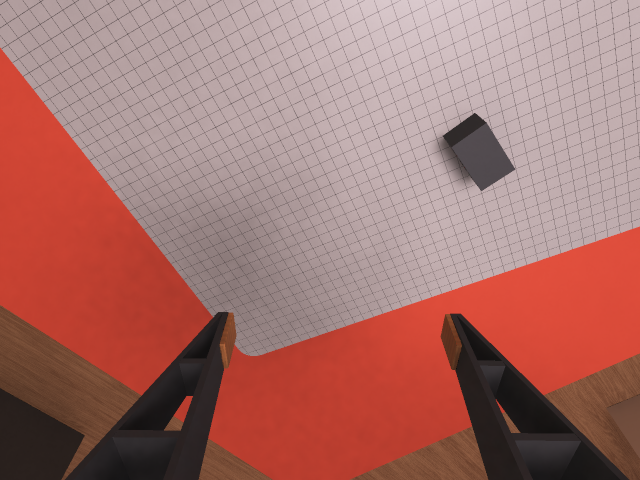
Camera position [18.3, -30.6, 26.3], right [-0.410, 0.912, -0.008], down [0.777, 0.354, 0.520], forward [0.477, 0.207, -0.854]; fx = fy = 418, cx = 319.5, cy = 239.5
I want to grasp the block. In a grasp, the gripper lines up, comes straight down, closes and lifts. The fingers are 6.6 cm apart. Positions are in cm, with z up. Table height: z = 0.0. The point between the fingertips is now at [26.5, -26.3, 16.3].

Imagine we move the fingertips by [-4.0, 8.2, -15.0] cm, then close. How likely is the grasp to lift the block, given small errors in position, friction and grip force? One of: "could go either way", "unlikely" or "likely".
likely

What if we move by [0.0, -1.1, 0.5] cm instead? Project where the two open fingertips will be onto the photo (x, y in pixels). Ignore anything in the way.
[196, 323] and [414, 325]

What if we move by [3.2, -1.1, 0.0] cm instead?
[176, 375] and [365, 377]

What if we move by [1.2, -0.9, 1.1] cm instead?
[188, 366] and [404, 367]

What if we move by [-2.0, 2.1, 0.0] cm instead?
[321, 299] and [537, 301]

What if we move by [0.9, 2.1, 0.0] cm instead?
[285, 360] and [480, 362]

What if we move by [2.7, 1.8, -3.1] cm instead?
[269, 330] and [426, 331]

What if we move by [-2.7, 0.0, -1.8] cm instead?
[271, 229] and [475, 230]
